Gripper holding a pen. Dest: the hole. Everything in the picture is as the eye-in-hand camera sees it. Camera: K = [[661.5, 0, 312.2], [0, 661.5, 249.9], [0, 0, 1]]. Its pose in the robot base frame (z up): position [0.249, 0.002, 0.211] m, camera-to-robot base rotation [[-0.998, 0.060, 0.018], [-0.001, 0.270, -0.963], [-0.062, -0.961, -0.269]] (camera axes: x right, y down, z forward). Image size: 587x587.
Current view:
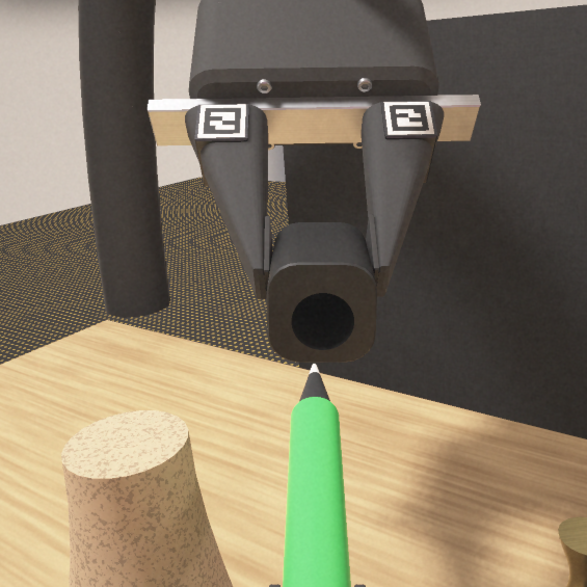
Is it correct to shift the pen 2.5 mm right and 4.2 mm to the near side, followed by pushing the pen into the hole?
Yes. It's already straight, so go ahead.
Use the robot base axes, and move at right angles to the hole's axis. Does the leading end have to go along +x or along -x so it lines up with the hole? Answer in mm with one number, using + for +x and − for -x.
-2.6
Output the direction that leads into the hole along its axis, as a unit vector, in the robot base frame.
[0.00, -1.00, 0.07]
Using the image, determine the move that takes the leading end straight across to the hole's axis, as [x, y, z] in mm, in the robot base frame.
[-2.6, 0.3, 4.1]
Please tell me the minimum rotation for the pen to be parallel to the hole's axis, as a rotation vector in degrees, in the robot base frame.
[0, 0, 0]
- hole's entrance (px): (322, 321)
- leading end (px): (314, 365)
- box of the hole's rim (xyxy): [291, 293, 354, 349]
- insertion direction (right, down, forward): [0.00, -0.33, 0.94]
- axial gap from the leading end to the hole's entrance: 16.1 mm
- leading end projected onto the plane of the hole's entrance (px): (314, 336)
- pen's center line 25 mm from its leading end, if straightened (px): (315, 424)
